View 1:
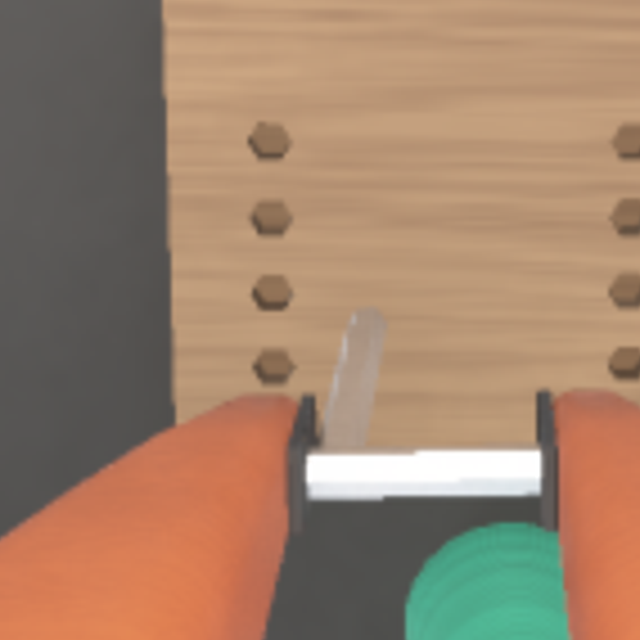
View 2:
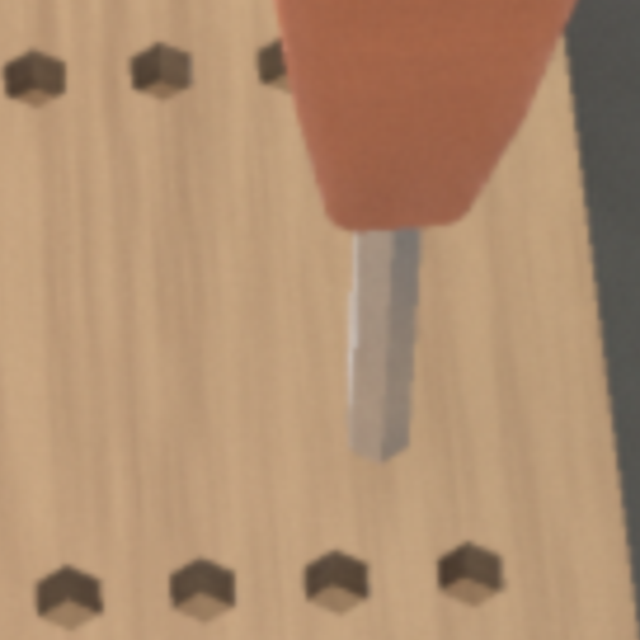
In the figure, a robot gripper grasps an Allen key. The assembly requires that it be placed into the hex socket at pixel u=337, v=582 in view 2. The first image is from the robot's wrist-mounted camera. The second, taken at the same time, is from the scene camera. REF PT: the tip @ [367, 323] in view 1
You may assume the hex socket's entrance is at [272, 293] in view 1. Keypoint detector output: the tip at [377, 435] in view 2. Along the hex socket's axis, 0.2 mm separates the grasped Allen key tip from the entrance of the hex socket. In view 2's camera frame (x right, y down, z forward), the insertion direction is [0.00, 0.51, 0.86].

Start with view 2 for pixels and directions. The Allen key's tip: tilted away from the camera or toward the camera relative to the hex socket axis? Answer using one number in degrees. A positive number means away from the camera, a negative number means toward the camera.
2

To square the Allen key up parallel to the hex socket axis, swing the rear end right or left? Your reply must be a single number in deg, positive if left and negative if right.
0

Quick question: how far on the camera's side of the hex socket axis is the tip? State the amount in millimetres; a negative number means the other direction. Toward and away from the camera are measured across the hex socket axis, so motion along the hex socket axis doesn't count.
-11

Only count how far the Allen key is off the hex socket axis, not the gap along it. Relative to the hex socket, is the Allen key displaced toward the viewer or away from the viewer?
Away from the viewer

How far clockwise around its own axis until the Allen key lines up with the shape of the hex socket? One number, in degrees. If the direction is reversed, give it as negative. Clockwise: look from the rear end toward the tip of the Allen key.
1

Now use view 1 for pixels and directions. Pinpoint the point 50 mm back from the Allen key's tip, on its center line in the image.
[336, 464]

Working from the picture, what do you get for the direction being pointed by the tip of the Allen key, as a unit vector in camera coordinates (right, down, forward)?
[-0.06, -0.20, 0.98]

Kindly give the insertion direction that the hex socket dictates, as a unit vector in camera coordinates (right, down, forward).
[-0.10, -0.22, 0.97]

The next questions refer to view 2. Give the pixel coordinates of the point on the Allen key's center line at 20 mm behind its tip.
[385, 285]

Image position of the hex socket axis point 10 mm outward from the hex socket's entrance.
[341, 506]

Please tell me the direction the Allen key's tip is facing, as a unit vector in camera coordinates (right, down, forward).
[0.01, 0.48, 0.88]

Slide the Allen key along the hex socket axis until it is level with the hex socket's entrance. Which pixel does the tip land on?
[377, 437]

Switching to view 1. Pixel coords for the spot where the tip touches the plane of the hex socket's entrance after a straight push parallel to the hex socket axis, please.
[367, 323]

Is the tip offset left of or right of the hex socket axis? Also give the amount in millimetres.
Right, 11 mm

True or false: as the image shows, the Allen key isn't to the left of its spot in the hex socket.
True
